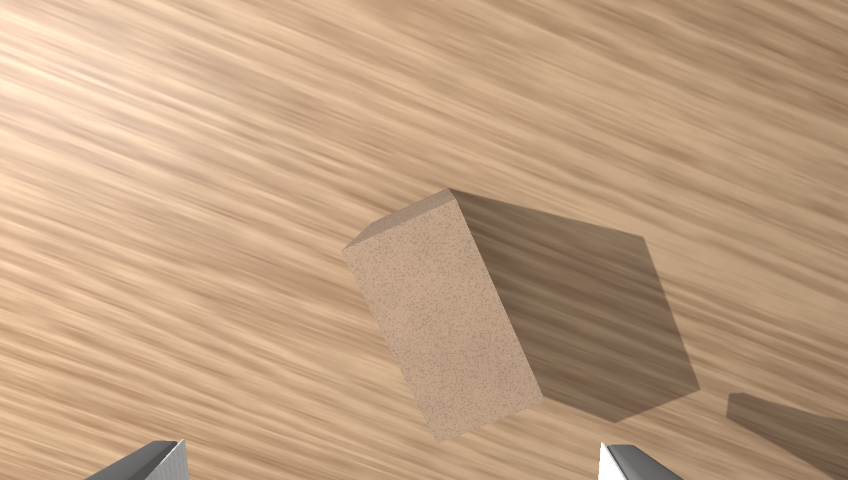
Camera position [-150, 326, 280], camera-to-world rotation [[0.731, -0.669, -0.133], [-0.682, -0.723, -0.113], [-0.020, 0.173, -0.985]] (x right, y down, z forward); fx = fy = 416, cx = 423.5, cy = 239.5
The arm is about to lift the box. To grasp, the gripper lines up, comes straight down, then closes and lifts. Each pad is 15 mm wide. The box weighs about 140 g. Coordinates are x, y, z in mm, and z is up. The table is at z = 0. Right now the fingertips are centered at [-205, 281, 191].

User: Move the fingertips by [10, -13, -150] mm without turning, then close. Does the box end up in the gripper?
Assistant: Yes

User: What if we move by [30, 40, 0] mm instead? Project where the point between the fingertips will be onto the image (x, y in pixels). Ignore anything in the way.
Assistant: [362, 265]

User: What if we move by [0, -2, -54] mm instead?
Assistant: [409, 368]
